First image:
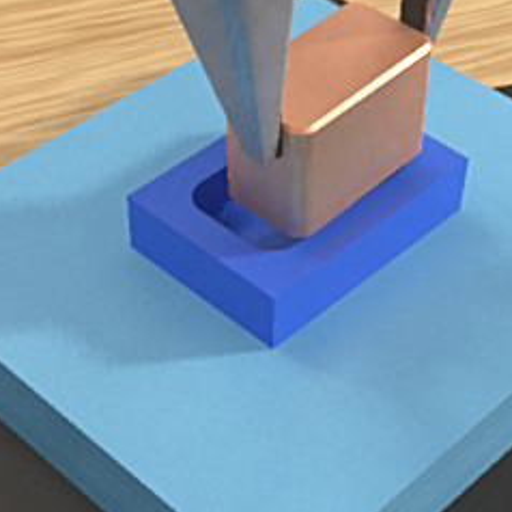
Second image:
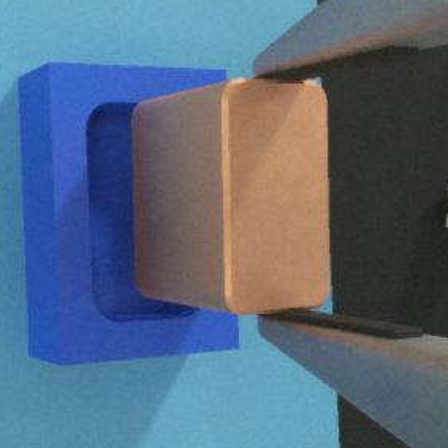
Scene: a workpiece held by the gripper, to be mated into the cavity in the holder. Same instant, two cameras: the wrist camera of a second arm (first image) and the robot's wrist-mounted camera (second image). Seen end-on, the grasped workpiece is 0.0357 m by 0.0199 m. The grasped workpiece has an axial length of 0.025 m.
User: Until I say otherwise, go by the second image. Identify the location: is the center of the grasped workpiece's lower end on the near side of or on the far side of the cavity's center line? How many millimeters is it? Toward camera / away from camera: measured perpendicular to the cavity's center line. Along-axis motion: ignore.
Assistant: Far side, 4.7 mm
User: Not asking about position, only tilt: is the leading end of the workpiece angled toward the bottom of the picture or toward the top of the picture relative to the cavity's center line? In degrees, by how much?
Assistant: Up, 3°
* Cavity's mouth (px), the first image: [300, 176]
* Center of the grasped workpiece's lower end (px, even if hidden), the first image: [326, 171]
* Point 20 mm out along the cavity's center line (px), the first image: [305, 89]
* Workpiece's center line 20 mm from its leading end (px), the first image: [328, 85]
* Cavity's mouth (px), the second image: [147, 210]
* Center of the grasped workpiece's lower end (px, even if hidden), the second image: [178, 198]
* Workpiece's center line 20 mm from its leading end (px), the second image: [257, 196]
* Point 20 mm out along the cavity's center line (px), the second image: [221, 205]
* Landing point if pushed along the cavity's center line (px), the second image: [168, 199]
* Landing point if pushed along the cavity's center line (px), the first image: [325, 183]
